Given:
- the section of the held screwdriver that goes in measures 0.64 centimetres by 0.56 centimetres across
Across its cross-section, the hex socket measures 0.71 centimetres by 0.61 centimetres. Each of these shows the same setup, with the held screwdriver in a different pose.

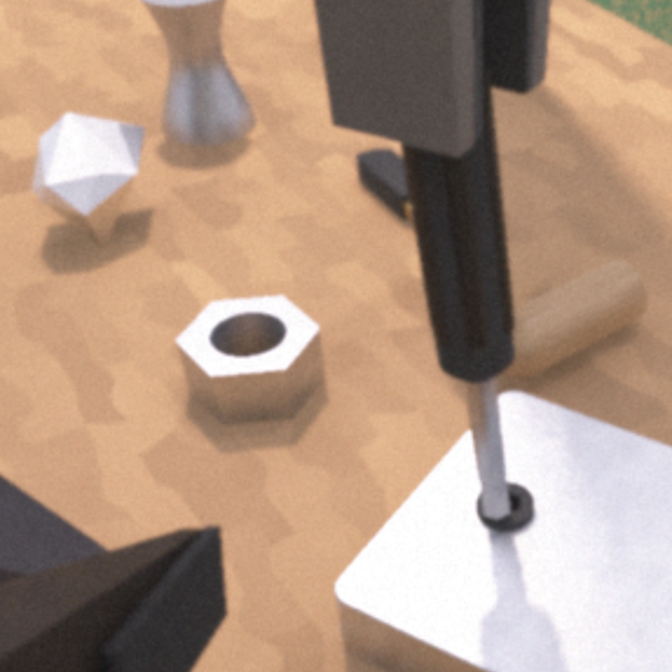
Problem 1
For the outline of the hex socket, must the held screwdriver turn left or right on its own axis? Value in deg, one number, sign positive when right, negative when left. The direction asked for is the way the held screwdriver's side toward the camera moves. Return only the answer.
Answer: -3
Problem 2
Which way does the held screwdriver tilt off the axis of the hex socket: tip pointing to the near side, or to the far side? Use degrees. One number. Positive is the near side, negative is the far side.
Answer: 3
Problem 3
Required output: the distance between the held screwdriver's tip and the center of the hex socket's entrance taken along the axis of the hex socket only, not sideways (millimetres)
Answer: 1.6 mm

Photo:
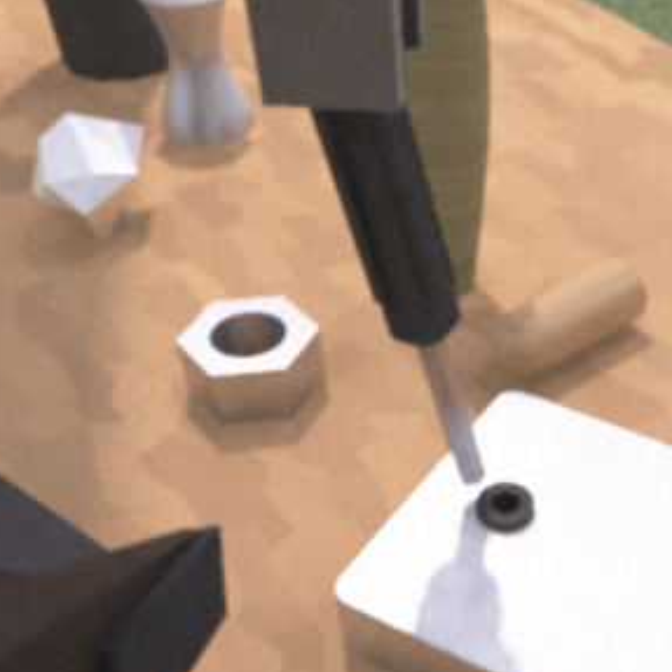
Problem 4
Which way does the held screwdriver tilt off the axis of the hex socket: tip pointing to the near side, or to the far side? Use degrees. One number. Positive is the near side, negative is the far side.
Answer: 7
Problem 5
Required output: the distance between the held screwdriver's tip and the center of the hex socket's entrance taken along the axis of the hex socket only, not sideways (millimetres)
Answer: 3.2 mm

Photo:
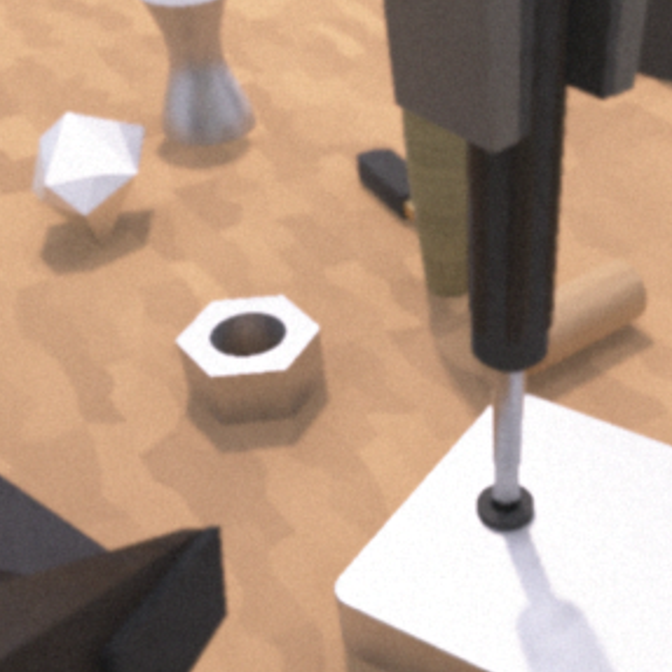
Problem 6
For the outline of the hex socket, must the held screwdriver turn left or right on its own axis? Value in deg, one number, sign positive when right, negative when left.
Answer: 0
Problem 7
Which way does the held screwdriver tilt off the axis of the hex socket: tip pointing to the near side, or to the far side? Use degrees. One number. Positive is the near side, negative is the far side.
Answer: 0
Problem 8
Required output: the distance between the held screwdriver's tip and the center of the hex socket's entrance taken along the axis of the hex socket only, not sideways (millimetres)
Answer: 2.2 mm

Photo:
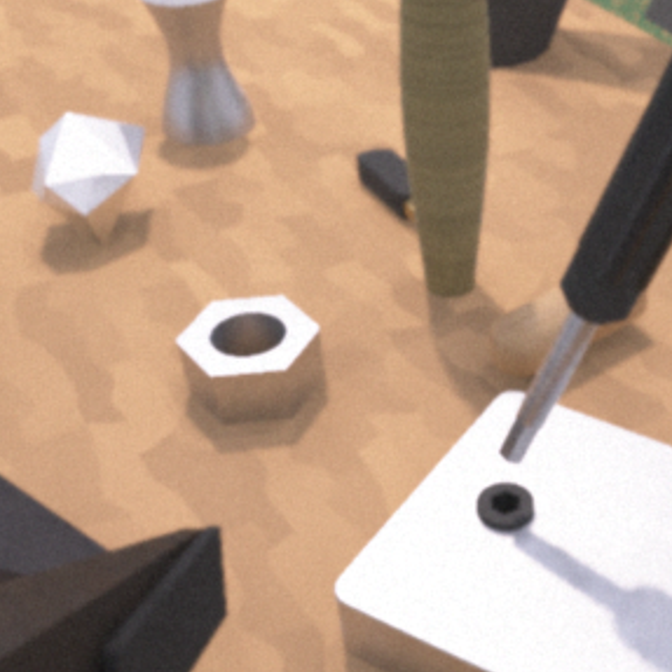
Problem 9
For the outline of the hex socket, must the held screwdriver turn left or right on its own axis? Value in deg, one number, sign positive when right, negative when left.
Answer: 21
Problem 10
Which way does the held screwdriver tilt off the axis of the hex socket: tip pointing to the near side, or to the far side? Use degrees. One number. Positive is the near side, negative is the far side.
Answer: 9
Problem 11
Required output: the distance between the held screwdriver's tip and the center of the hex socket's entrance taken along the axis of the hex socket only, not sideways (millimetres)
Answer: 12.2 mm

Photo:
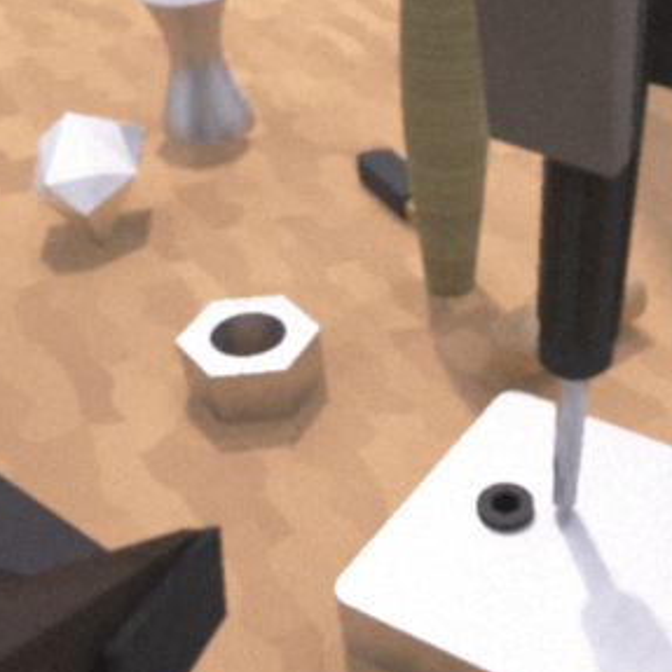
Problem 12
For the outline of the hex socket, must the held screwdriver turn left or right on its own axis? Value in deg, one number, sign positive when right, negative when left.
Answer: 3
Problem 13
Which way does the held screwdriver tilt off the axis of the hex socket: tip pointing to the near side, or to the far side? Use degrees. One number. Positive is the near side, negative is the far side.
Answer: 0
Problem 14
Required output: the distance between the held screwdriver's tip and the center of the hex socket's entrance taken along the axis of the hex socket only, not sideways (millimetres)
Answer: 0.2 mm

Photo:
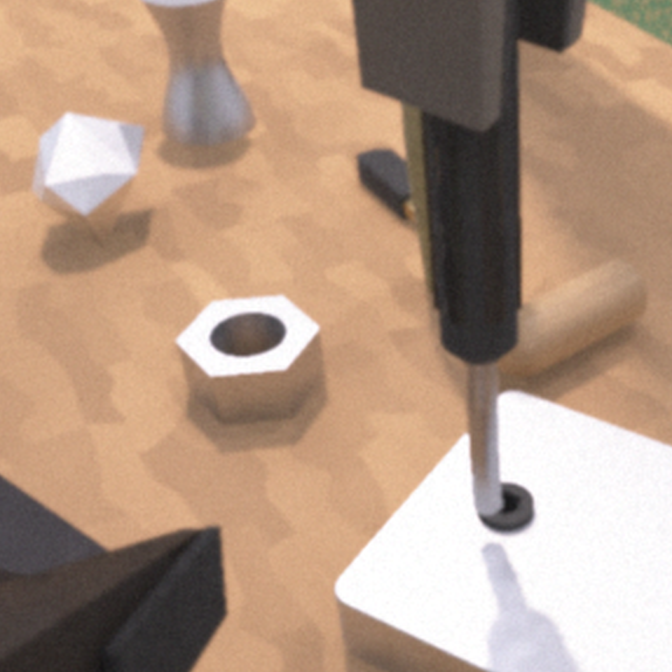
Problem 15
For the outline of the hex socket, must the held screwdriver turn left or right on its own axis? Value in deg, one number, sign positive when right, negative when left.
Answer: -19
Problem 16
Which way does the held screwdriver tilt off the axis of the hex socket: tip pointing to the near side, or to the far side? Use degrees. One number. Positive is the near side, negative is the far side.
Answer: 8
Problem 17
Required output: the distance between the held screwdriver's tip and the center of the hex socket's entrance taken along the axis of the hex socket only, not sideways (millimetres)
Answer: 5.4 mm

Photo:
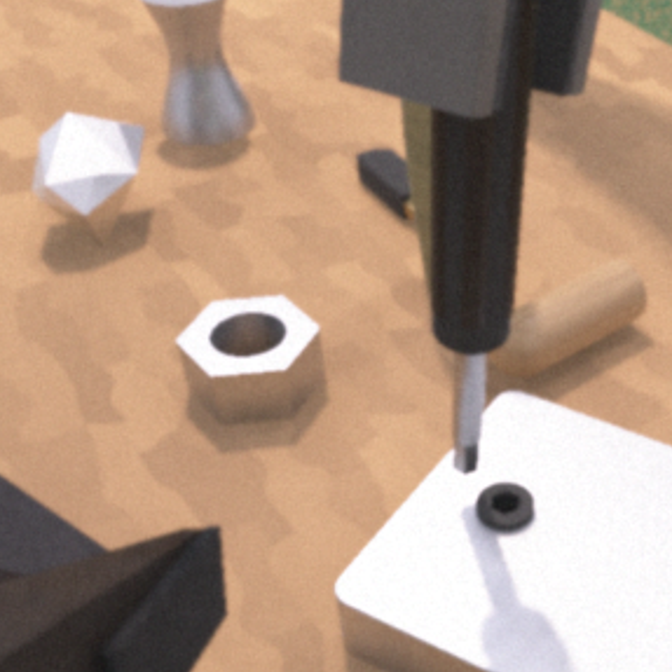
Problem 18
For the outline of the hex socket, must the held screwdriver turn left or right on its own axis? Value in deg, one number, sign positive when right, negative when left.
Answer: 7
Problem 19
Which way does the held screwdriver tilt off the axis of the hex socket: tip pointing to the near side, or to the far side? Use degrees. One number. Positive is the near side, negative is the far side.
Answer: -6
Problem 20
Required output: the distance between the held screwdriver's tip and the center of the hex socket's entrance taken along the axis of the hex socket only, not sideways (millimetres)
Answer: 5.9 mm

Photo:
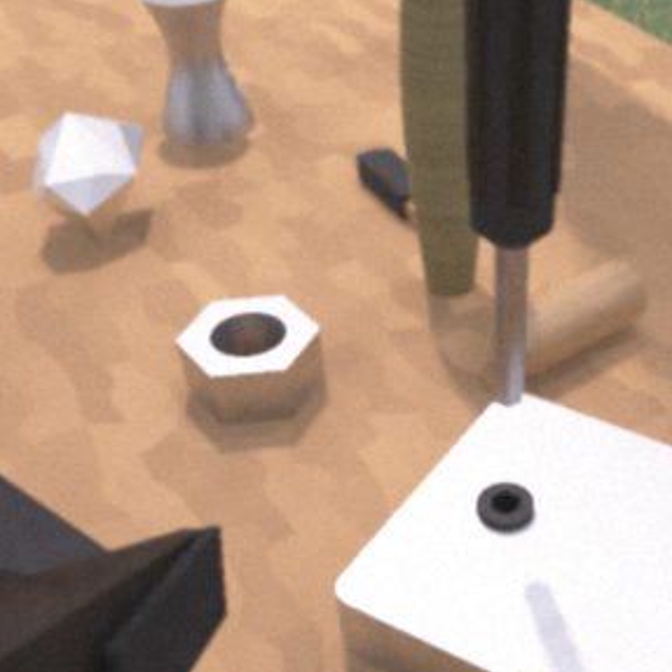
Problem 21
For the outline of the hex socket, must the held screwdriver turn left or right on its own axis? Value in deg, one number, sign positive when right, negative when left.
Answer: 0
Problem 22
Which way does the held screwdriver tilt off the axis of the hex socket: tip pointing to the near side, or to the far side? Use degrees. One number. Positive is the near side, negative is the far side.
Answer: 0
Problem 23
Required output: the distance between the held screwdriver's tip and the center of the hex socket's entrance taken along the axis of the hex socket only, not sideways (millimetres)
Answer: 29.2 mm
